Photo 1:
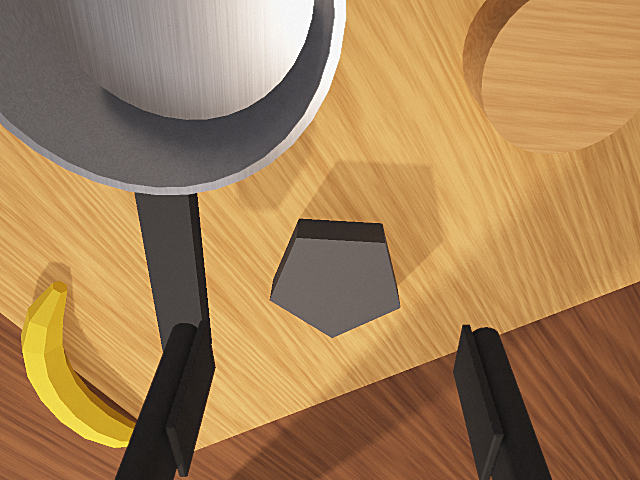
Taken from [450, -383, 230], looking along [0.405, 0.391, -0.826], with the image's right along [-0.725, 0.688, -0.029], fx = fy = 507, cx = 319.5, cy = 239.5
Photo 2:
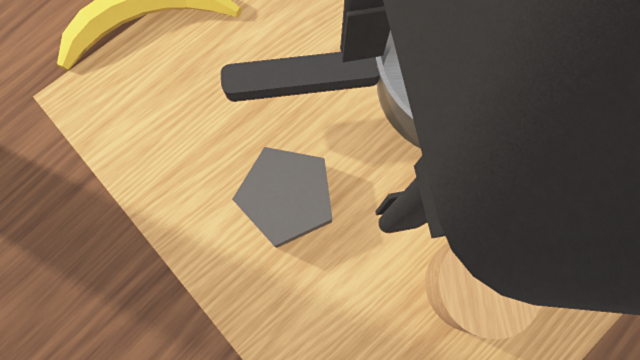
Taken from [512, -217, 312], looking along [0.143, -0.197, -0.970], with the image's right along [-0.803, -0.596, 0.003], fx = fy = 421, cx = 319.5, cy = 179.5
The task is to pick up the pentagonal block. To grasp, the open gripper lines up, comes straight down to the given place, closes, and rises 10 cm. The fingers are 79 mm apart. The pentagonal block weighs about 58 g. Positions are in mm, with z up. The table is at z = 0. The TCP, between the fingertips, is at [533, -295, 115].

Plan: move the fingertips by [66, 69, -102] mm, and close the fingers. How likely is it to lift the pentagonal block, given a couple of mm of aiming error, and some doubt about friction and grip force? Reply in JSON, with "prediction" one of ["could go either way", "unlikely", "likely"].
{"prediction": "unlikely"}

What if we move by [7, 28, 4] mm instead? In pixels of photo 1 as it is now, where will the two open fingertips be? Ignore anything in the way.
[259, 403] and [490, 407]

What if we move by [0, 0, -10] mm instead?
[218, 322] and [451, 326]
